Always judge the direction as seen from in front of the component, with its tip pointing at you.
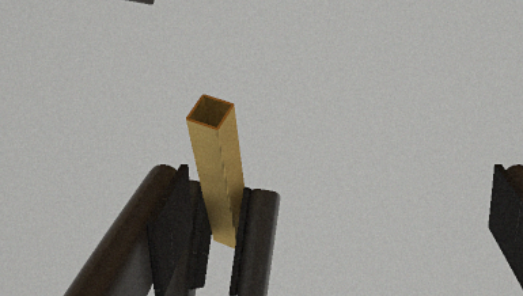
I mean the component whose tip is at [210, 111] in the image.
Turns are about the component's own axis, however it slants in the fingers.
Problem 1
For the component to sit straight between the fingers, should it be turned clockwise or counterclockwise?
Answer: counterclockwise

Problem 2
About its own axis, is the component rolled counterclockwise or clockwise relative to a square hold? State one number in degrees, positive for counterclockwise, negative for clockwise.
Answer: -14
